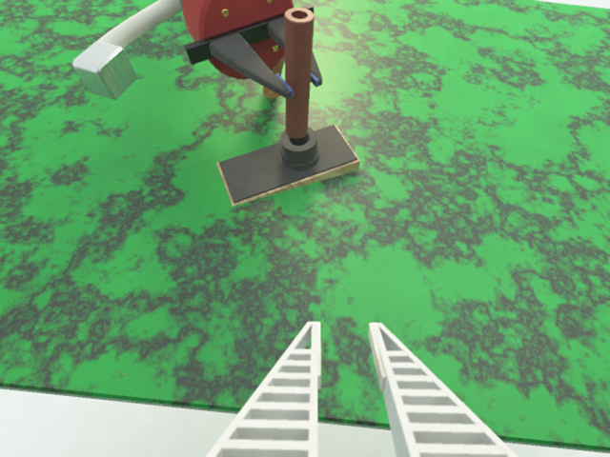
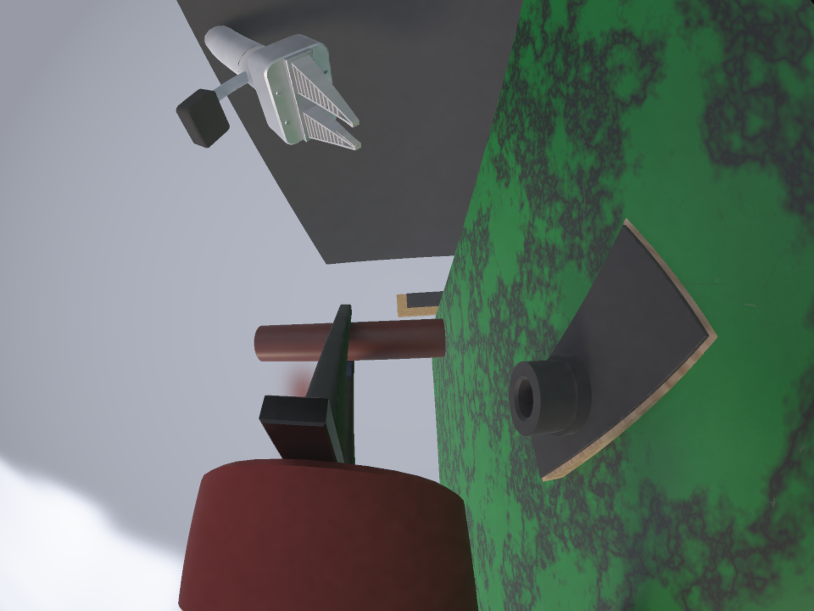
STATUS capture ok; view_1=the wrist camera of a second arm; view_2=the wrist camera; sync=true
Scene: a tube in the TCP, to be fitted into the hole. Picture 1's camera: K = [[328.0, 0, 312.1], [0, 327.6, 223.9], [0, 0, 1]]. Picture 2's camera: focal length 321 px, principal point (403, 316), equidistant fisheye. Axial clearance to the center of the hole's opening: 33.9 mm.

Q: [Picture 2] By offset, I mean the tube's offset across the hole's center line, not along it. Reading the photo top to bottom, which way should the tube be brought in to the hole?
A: Toward the bottom
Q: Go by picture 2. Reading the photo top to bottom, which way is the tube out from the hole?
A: Toward the top
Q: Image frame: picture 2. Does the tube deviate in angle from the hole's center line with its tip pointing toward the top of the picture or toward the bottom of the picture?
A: up
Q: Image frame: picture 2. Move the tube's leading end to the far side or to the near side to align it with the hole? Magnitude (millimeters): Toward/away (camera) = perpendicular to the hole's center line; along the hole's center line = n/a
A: 5.7 mm to the near side
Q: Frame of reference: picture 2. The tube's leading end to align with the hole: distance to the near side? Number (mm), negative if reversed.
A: 5.7
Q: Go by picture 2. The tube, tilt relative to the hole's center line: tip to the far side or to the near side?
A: near side
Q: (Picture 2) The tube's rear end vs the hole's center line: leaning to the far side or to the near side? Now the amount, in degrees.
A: 5 degrees to the far side
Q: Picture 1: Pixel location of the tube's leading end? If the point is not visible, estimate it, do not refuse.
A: (296, 130)
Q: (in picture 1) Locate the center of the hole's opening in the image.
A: (298, 137)
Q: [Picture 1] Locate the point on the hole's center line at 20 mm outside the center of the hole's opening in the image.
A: (297, 120)
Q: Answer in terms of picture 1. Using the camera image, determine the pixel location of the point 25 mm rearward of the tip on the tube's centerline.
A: (297, 103)
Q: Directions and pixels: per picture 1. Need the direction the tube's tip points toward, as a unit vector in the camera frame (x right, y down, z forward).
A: [-0.06, 0.53, 0.84]
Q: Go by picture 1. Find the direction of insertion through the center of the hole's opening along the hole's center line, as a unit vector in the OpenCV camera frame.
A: [0.03, 0.52, 0.85]
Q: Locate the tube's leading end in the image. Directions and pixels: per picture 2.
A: (443, 337)
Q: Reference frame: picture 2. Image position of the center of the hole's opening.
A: (523, 398)
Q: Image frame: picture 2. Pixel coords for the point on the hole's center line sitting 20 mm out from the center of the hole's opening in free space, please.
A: (479, 401)
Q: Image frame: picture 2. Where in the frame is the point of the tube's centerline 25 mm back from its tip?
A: (384, 340)
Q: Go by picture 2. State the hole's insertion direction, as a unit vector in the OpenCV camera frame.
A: [1.00, 0.00, 0.07]
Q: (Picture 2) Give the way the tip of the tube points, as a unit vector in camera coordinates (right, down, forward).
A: [1.00, -0.04, -0.01]
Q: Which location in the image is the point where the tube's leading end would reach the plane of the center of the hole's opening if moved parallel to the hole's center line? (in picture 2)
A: (516, 336)
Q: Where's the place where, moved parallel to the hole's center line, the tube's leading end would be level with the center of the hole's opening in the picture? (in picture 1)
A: (299, 161)
